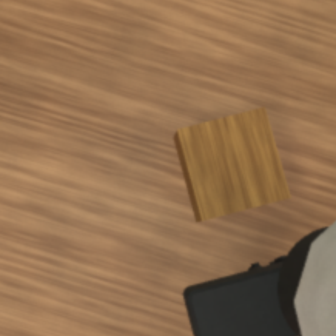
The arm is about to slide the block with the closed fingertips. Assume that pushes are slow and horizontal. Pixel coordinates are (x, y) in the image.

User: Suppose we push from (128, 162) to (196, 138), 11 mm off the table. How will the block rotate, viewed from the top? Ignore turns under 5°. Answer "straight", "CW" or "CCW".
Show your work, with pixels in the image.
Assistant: In the image, it goes mostly right.
The center of mass is at (229, 166).
The push's line passes above the center of mass.
Pushing right, above the center of mass, turns it clockwise.
Answer: CW
